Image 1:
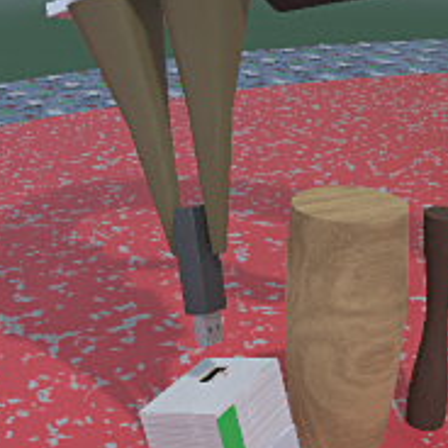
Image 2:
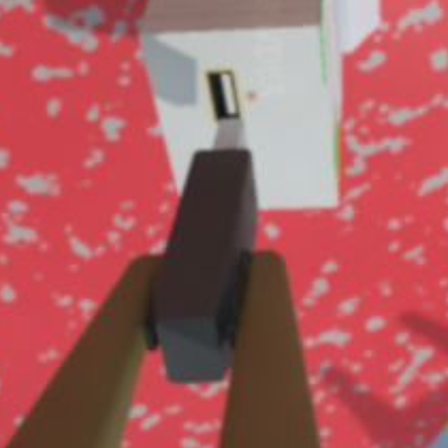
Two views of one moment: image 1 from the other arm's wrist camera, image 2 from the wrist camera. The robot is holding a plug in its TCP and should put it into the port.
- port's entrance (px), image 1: [213, 374]
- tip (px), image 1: [210, 343]
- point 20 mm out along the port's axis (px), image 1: [200, 325]
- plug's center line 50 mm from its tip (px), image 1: [191, 208]
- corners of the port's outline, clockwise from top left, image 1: [199, 381], [216, 367], [227, 367], [210, 381]
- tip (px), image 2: [235, 147]
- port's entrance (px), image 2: [223, 97]
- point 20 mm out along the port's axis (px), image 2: [211, 170]
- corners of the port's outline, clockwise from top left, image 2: [205, 71], [232, 70], [241, 121], [215, 122]
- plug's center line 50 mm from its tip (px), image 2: [191, 347]
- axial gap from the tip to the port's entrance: 13.1 mm
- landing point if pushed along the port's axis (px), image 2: [242, 100]
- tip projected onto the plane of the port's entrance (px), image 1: [219, 375]
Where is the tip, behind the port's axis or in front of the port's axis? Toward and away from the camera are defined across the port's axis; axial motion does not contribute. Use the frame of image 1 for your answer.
in front
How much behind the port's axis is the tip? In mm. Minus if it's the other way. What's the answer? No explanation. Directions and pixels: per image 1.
-2.8
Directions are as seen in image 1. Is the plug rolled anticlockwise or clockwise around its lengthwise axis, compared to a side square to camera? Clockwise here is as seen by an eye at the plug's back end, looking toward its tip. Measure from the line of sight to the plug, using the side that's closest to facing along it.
clockwise
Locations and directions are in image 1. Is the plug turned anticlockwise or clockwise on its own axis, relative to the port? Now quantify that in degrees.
0°
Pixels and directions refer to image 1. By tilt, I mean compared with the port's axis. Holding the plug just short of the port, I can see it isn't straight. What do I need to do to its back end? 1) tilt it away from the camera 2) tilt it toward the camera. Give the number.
2
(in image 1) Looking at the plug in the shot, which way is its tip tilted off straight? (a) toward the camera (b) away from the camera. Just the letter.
a
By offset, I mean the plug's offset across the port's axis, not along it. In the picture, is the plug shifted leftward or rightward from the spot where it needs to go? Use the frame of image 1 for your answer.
It's shifted rightward.
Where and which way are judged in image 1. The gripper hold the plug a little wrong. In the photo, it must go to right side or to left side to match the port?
Left side
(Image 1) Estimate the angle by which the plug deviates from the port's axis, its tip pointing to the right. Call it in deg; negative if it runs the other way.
-7
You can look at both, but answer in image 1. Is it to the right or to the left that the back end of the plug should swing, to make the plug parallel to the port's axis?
left
